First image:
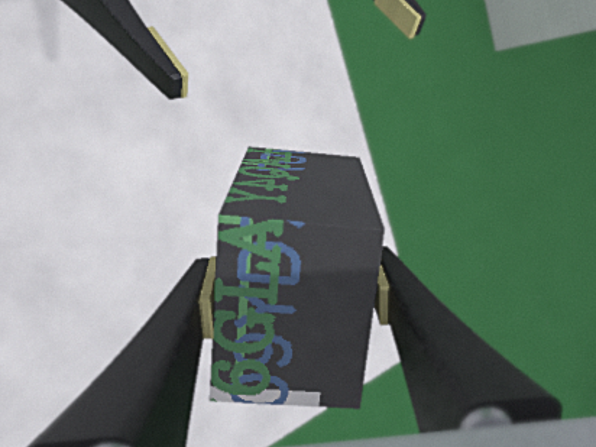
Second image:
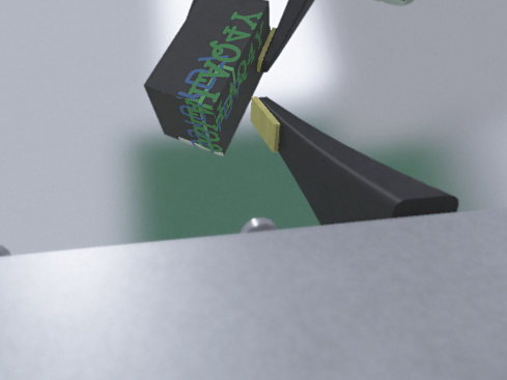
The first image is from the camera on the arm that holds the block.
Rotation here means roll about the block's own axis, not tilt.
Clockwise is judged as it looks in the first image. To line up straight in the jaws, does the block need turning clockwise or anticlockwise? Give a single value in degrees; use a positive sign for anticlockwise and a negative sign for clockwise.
8
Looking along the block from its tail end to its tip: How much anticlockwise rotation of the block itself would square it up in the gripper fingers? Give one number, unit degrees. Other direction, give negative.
8
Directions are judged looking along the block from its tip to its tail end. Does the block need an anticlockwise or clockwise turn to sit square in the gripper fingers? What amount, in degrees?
clockwise, 8°
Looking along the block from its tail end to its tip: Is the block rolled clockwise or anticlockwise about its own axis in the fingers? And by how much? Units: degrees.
clockwise, 8°
